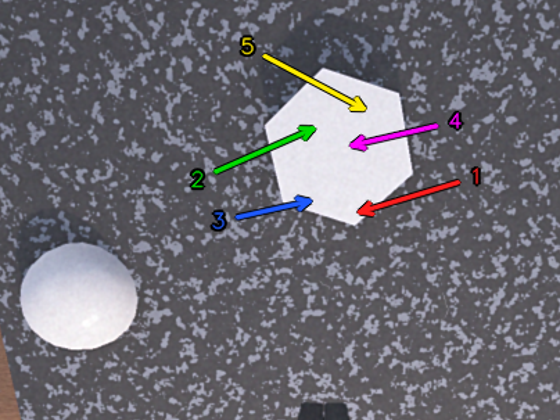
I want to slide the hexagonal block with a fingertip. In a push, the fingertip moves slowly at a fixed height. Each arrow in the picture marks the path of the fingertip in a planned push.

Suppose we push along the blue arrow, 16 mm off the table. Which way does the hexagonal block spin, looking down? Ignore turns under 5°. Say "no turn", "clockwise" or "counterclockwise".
counterclockwise
